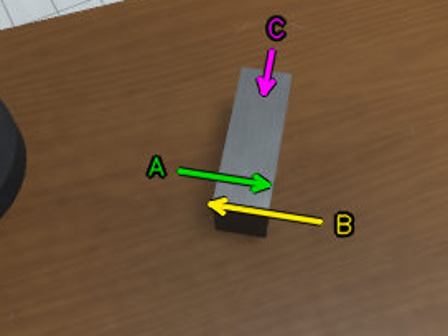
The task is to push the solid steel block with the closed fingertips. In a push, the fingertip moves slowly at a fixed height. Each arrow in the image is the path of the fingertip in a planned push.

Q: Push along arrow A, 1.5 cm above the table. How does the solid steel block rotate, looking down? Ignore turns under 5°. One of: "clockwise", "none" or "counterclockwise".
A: counterclockwise
